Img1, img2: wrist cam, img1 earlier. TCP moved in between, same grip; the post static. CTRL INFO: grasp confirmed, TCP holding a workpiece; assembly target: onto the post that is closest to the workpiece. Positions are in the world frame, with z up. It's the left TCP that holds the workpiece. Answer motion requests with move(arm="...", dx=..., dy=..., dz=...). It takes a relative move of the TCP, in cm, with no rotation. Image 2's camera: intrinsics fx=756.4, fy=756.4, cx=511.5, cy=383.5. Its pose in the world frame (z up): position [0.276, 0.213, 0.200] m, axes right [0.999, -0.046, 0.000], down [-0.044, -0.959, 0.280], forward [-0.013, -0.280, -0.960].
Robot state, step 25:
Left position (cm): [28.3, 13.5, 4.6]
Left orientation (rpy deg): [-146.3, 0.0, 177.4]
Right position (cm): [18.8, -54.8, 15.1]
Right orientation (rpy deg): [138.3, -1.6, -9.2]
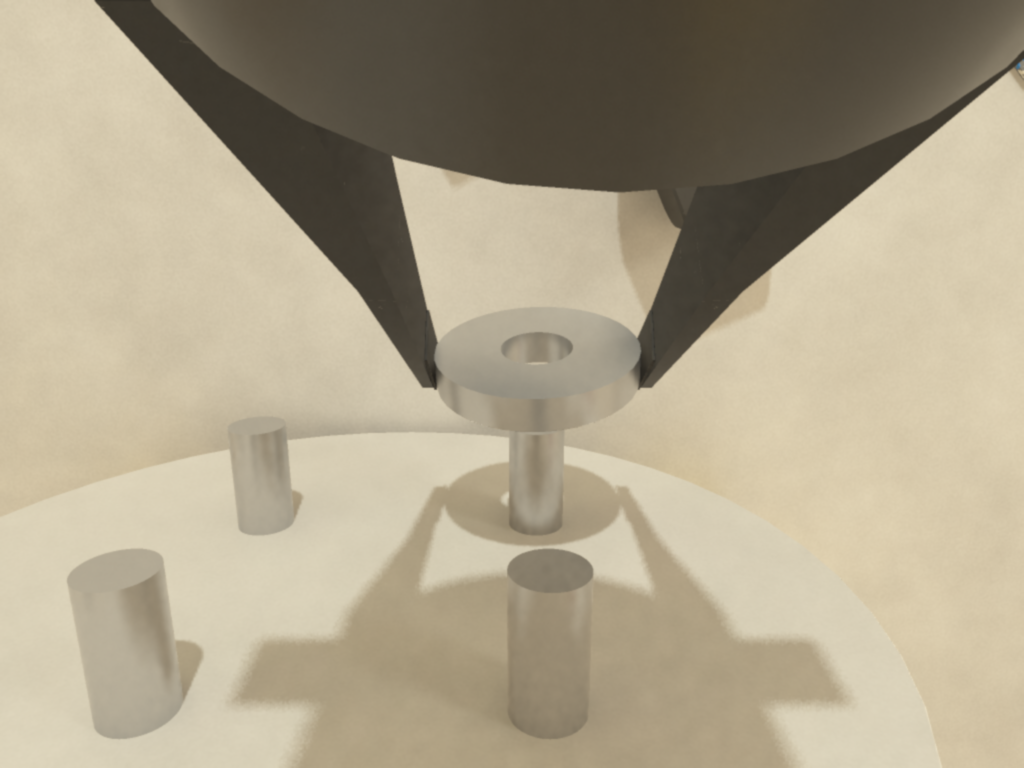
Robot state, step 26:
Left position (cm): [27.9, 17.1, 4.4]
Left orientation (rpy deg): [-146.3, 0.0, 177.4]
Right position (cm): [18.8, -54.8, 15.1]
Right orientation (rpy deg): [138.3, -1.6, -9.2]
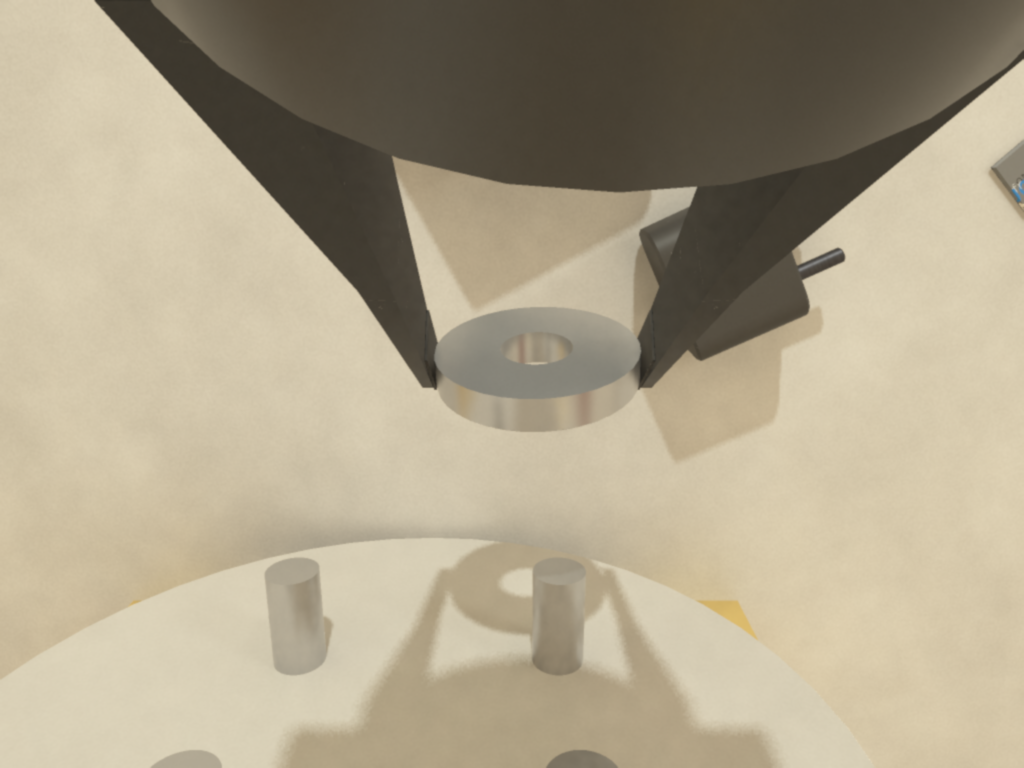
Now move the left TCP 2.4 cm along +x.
move(arm="left", dx=2.4, dy=0.0, dz=0.0)
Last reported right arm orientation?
[138.3, -1.6, -9.2]
